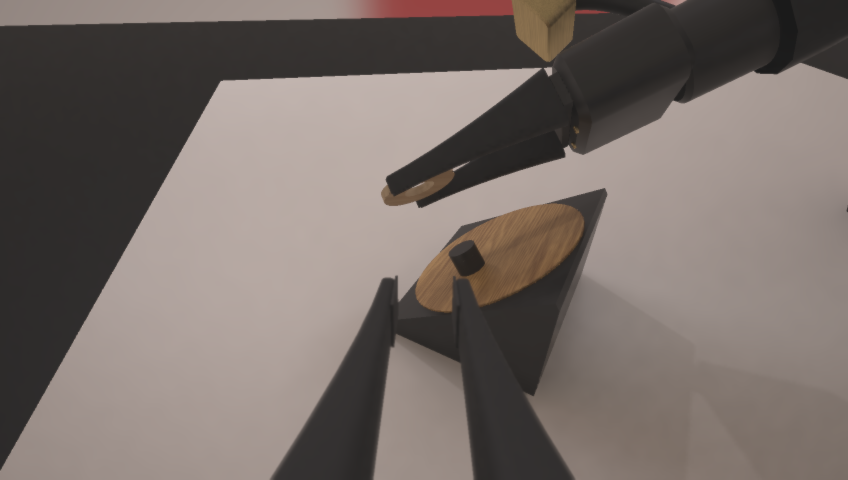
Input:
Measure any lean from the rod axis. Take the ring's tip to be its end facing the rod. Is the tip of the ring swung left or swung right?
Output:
It's swung left.

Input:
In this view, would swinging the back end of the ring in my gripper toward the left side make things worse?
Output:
No

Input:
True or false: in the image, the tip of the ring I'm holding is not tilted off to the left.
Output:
False

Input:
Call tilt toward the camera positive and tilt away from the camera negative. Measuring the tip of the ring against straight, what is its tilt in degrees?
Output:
+28°

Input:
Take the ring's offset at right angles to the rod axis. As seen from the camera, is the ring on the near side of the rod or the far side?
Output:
far

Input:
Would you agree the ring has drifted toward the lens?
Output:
No

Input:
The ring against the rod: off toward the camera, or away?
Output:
away

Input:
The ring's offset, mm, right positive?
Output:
-5.2 mm
